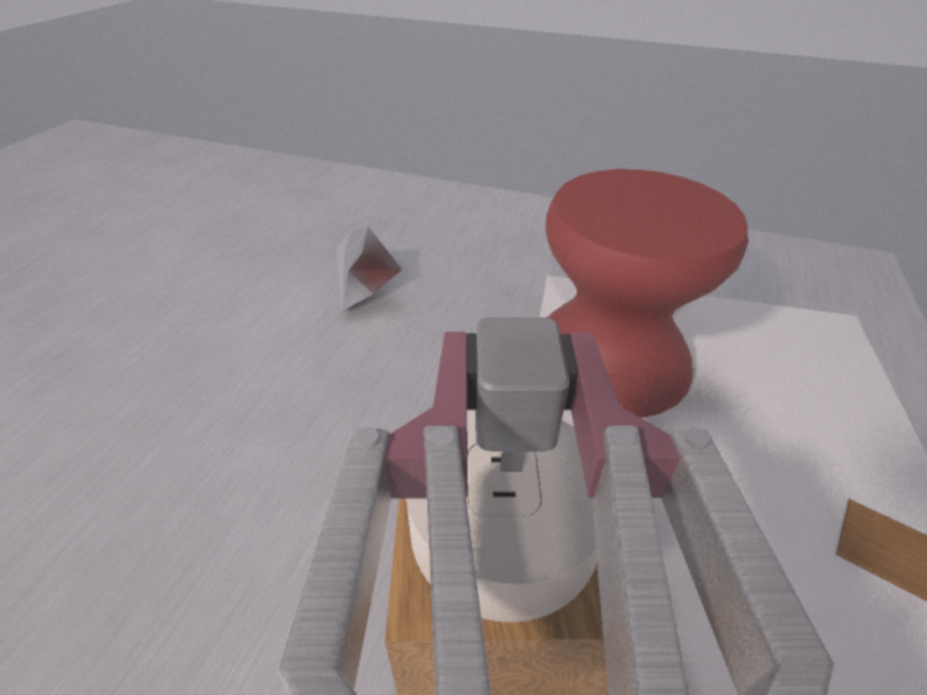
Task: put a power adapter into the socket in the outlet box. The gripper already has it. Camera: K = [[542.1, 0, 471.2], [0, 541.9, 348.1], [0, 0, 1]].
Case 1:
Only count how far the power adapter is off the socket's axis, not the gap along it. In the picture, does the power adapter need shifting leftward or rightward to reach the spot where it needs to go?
It needs shifting leftward.
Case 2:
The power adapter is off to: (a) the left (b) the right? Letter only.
b
